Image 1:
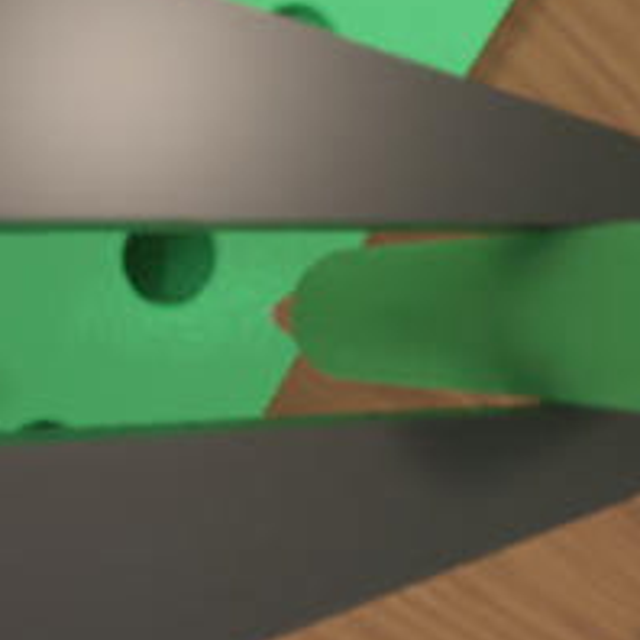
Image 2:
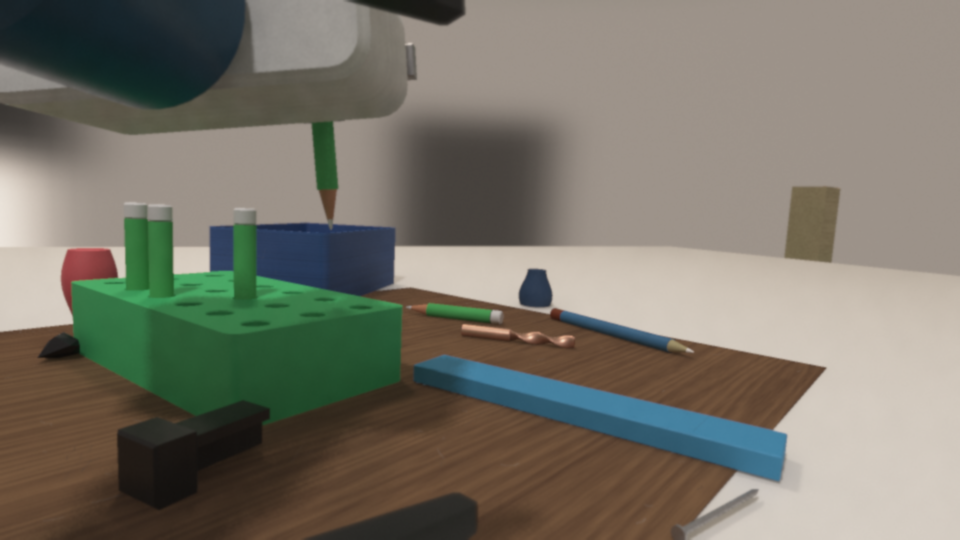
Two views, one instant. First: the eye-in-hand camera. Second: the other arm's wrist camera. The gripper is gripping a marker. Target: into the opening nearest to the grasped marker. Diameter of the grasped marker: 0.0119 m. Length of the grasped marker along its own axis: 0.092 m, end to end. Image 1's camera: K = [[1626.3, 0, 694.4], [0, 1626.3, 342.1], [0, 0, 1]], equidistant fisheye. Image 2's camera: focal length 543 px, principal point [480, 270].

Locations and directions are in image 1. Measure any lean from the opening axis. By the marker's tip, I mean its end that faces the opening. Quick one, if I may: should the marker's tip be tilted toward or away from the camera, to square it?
Toward
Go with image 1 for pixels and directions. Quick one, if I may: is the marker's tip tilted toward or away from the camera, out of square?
Away
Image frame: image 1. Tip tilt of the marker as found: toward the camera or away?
As found, the tip is tilted 3° away from the camera.
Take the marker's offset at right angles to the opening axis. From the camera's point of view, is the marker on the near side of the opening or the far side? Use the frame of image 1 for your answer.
The near side.
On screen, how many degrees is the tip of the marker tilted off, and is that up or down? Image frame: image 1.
4°, down
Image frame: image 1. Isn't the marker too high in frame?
No
